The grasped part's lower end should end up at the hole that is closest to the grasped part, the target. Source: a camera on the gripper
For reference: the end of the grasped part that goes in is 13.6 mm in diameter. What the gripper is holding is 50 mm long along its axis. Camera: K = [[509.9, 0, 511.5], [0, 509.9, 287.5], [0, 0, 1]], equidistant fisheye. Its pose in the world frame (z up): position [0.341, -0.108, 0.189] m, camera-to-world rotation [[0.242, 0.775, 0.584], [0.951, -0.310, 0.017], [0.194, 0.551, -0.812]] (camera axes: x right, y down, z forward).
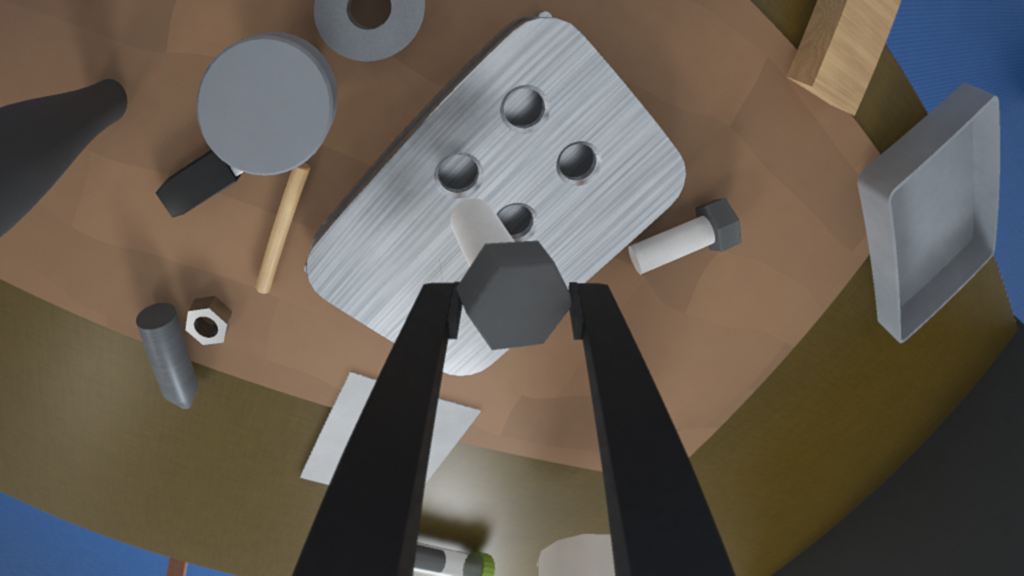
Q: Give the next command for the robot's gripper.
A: Swing the grasped part's tail end 6 deg left, pivoting on its leading end. Shift the grasped part 1.5 mm closer to the camera. Then push it straight in.

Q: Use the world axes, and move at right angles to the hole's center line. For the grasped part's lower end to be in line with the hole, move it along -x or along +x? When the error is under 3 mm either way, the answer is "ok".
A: ok

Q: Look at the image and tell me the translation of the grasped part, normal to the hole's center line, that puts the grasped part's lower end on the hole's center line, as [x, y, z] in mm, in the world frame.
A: [-1.5, -0.2, 0.0]

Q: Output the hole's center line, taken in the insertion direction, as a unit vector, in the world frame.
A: [0.00, 0.00, -1.00]

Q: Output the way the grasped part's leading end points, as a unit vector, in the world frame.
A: [0.01, -0.10, -0.99]

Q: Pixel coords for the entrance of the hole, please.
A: (459, 175)

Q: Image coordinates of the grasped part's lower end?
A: (472, 219)

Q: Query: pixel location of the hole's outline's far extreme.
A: (464, 193)

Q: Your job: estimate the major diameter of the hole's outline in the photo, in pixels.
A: 41 px

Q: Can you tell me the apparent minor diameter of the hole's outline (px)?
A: 38 px

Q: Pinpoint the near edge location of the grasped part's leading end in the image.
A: (466, 199)

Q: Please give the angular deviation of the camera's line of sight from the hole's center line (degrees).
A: 22 deg

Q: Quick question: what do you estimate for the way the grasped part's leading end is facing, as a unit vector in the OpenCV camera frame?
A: [-0.29, -0.51, 0.81]

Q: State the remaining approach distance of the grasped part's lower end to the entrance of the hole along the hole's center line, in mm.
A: 33.5 mm

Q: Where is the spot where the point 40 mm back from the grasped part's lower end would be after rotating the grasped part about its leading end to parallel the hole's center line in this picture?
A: (494, 293)

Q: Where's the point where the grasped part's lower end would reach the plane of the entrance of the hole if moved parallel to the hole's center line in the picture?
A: (460, 179)

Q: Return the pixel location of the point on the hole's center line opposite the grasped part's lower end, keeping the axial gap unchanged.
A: (470, 215)
